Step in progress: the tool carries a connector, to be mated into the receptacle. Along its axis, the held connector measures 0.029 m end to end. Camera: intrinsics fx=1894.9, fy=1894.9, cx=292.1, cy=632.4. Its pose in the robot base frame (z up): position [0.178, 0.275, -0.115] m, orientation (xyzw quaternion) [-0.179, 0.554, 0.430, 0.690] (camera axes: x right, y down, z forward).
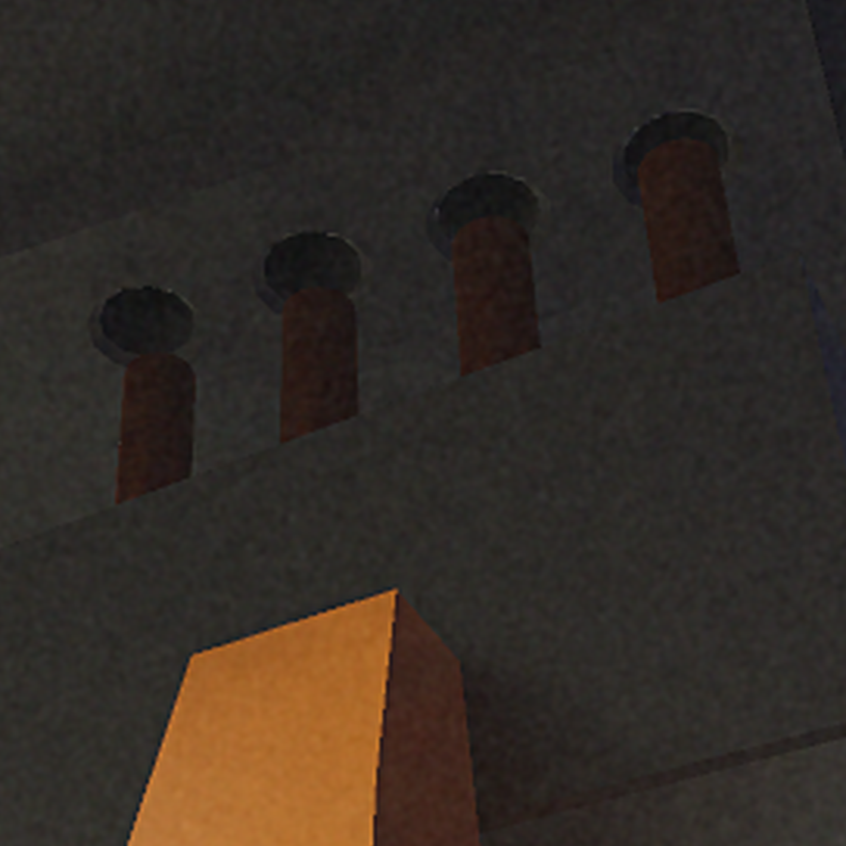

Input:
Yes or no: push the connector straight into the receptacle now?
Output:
No. Turn the connector 6° clockwise, as seen from its tail end. Then guide it straight in.
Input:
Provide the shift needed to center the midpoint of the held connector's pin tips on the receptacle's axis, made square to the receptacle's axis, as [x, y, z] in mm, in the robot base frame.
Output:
[0.0, 0.4, 0.2]
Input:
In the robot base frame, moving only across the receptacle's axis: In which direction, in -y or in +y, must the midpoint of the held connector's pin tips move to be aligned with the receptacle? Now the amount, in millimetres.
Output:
0.4 mm +y
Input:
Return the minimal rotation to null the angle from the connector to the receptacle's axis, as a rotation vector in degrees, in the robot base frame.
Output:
[0, 0, 1]
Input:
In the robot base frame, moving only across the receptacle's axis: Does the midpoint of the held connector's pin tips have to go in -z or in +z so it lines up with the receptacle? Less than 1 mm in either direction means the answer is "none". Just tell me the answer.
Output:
none
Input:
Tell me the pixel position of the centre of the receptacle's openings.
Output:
(399, 250)
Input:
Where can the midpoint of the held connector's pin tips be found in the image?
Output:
(403, 280)
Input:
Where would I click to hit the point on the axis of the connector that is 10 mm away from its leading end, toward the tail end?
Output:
(411, 465)
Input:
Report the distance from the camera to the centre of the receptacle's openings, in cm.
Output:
8.2 cm
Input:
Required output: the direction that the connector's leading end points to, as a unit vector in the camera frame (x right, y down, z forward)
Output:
[0.00, -0.82, 0.57]
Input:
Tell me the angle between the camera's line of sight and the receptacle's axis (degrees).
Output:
42
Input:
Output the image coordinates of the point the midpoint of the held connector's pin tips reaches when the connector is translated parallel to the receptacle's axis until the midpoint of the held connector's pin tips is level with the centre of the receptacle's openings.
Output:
(401, 242)
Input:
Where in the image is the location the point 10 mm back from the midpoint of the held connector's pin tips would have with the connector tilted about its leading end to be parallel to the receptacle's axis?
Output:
(410, 461)
